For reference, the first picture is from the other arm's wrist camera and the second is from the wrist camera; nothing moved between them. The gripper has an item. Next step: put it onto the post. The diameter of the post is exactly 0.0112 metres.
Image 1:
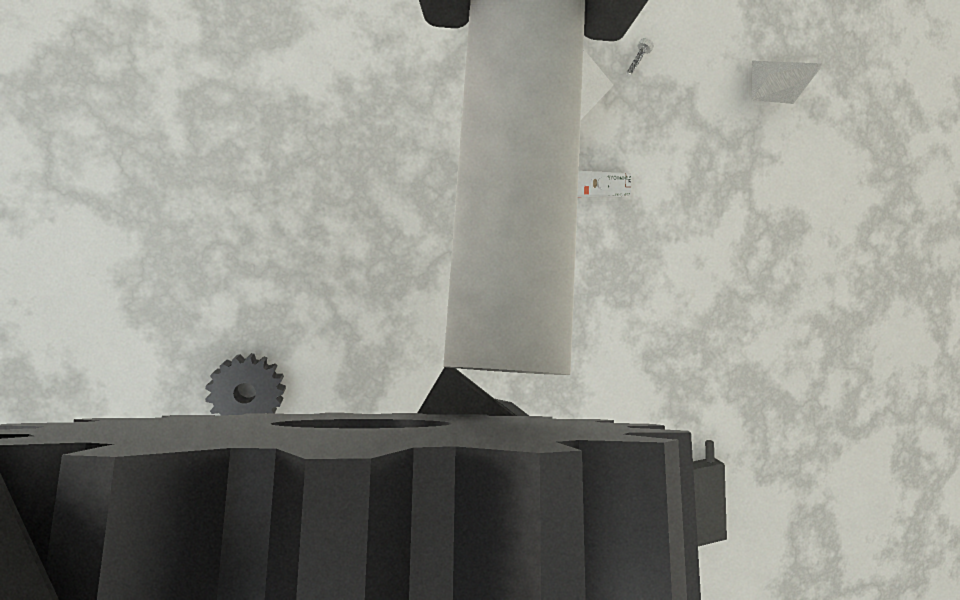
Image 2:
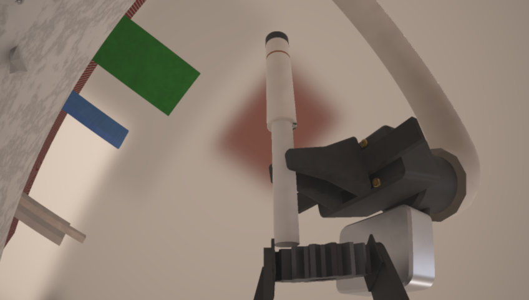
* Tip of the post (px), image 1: (506, 371)
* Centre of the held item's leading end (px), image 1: (364, 422)
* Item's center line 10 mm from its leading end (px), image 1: (356, 585)
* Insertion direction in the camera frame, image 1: [0.06, -0.99, 0.15]
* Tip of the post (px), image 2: (286, 244)
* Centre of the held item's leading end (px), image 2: (321, 251)
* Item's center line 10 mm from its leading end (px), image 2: (322, 274)
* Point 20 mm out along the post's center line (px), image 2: (288, 290)
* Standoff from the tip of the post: 4.2 mm
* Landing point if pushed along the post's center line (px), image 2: (320, 241)
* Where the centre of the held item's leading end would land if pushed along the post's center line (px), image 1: (370, 359)
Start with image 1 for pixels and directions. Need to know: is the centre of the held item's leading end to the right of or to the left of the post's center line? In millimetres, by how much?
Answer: Left, 10.4 mm
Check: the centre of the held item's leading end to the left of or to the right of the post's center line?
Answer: Left
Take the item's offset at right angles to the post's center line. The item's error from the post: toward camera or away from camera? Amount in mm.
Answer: Toward camera, 10.4 mm.
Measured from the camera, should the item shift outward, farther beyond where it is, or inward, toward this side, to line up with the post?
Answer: Outward
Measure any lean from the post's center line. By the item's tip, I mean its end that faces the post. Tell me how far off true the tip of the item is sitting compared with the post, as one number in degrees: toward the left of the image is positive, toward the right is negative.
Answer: 3.0°
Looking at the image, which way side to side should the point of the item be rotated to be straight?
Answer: Right
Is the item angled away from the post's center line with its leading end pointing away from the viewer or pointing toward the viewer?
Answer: Away
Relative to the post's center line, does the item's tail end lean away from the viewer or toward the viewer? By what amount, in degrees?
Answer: Toward, 1.9°
